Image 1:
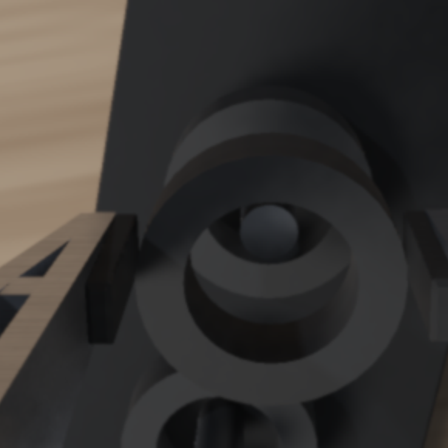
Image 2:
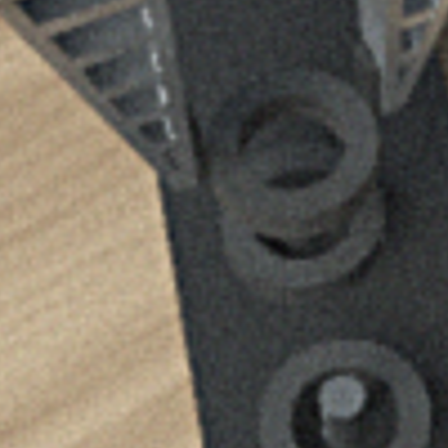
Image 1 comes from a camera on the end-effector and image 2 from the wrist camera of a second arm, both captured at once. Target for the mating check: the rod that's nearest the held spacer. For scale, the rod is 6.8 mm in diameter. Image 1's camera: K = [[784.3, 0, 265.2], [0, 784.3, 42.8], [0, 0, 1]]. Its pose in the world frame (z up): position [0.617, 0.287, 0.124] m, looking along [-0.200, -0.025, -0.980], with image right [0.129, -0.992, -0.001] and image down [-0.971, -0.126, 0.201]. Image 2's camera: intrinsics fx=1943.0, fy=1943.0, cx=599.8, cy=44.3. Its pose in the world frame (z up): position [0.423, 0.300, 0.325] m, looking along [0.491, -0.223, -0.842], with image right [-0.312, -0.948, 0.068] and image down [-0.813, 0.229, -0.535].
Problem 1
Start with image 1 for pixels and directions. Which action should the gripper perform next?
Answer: It's lined up and straight, so push it straight on.
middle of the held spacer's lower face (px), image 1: x=270, y=250
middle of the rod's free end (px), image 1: x=269, y=232
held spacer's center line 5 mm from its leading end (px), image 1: x=271, y=273
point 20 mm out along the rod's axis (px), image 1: x=269, y=327
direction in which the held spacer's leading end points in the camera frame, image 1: [0.00, -0.20, 0.98]
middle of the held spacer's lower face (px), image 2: x=294, y=164
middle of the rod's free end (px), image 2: x=298, y=188
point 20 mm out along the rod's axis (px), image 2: x=290, y=127
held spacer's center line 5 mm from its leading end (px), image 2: x=292, y=149
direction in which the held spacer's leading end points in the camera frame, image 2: [-0.07, 0.53, 0.84]
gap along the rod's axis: 7 mm
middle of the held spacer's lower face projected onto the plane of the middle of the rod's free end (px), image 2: x=297, y=183
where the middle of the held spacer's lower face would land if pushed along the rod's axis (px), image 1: x=270, y=225
